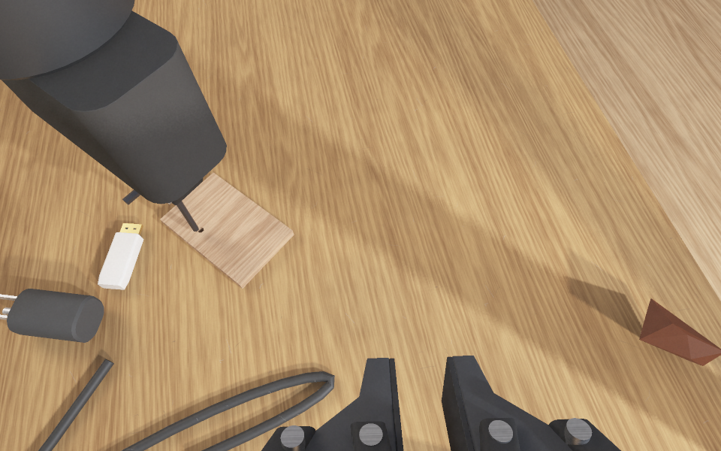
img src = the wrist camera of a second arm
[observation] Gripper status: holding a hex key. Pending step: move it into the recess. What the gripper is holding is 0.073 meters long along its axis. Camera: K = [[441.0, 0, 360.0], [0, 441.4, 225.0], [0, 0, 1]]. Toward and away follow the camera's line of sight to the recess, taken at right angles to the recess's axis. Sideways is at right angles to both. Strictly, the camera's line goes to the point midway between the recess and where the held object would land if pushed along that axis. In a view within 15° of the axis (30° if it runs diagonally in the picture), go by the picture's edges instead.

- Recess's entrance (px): (200, 229)
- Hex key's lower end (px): (196, 229)
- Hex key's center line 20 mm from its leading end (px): (187, 215)
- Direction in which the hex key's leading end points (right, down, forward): [-0.03, 0.47, 0.88]
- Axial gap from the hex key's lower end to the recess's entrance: 4 mm
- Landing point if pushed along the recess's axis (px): (198, 232)

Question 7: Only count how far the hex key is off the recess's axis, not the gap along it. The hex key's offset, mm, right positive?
-2 mm

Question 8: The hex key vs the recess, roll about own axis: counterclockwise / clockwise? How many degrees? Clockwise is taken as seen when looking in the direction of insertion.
Can't tell exactly from this view: probably between 19° clockwise and 26° counterclockwise. A closer look or another angle would help.
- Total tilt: 2°
